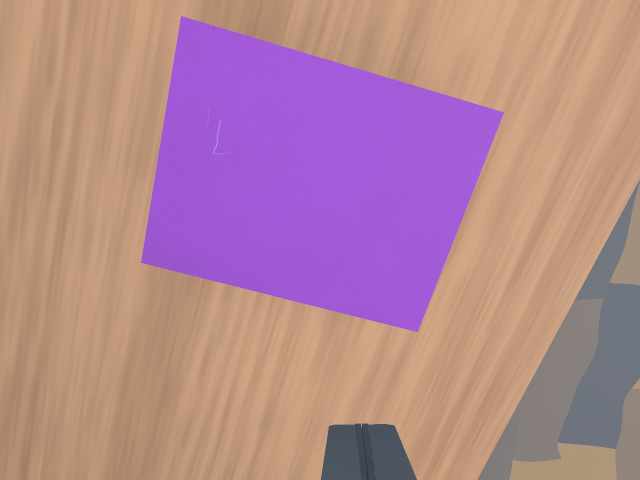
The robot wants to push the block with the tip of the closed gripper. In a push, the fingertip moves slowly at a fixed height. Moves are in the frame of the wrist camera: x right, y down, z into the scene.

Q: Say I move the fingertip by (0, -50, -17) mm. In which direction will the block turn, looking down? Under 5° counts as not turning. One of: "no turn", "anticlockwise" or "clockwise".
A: anticlockwise
